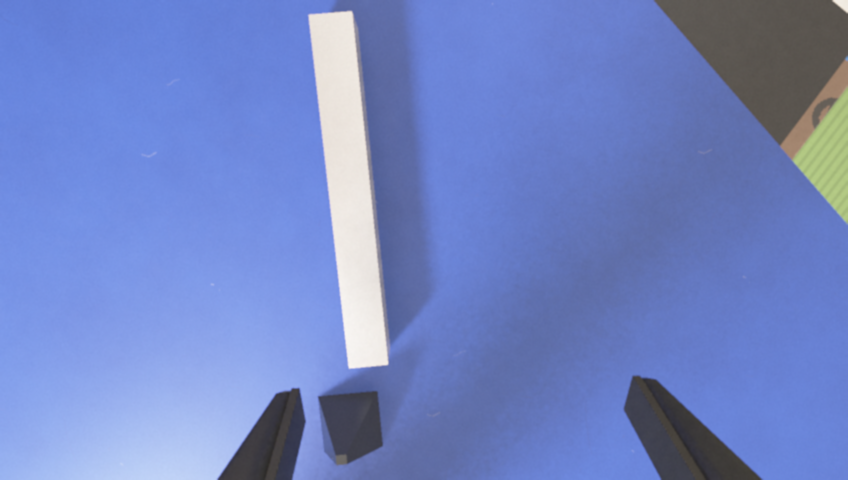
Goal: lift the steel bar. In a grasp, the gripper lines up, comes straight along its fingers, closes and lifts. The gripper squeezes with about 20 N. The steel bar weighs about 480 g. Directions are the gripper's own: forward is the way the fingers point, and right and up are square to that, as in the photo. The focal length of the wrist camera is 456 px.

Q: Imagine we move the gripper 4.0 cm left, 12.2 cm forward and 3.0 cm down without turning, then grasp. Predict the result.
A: It's held firmly, and lifts cleanly.
